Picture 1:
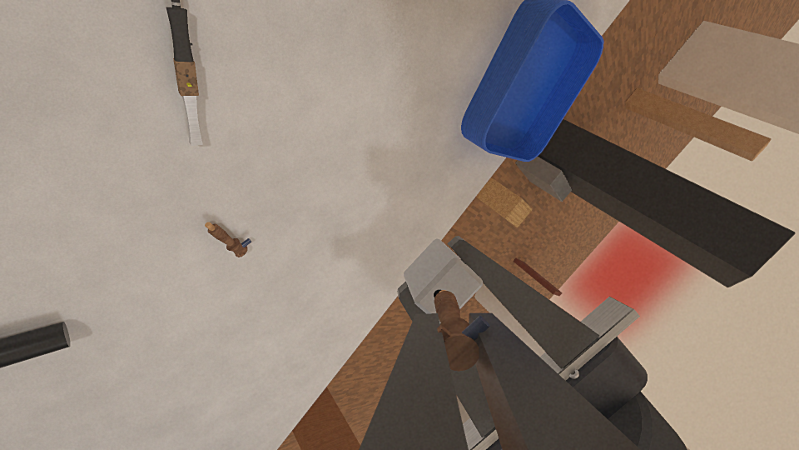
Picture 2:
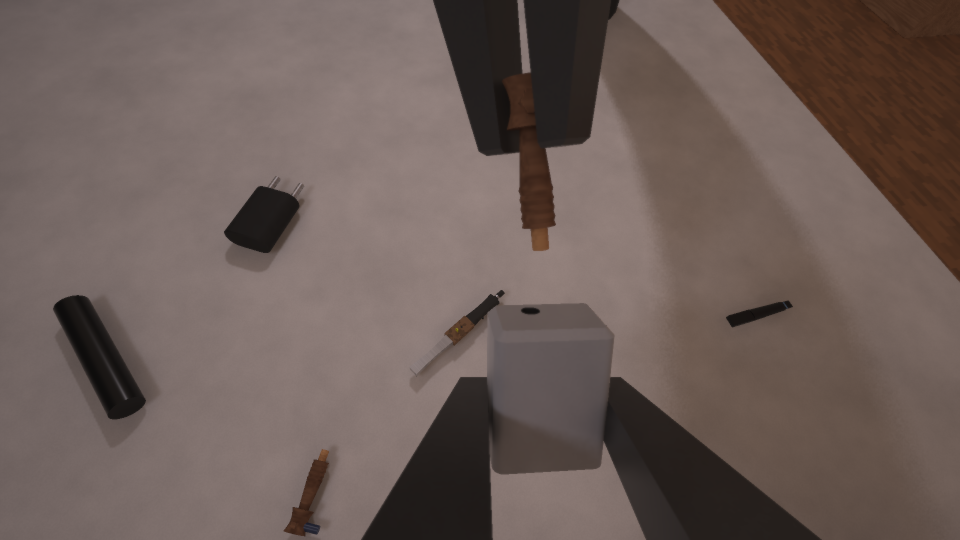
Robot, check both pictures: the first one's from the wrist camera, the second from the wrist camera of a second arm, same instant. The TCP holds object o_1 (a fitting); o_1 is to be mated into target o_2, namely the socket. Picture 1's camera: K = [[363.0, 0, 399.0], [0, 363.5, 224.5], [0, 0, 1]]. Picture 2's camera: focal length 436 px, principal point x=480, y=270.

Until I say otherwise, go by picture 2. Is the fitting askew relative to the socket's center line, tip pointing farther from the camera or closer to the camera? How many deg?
Closer, 3°
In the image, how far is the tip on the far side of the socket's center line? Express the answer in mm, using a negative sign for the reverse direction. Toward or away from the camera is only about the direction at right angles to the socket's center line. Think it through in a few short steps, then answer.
Picture 2: tip at x=540, y=249, socket at x=530, y=310
Picture 1: tip at x=443, y=294, socket at x=438, y=294
Let g be the gap along the axis, d the offset away from picture 2's camera, and s the offset to the right in picture 2
s ≈ 1.9 mm
In picture 2 it looks 15.0 mm out along the axis: 0.93 g + 0.37 d = 15.0
In picture 1 it looks 0.9 mm out along the axis: 0.44 g - 0.9 d - 0.06 s = 0.9
Solving: g = 13.9 mm, d = 5.7 mm
Final answer: 5.7
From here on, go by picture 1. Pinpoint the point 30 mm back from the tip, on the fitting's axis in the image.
x=454, y=336
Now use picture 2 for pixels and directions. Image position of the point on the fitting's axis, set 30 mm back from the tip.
x=530, y=120
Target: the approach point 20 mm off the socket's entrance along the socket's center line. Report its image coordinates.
x=533, y=229
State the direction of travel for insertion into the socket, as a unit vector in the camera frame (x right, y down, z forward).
[-0.01, 0.96, 0.29]
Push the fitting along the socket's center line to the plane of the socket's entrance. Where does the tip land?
x=538, y=302
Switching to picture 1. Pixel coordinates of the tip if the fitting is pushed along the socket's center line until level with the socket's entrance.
x=435, y=282
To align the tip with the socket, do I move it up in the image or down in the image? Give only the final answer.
Down
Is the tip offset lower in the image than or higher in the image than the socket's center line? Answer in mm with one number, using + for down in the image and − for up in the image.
-5.7
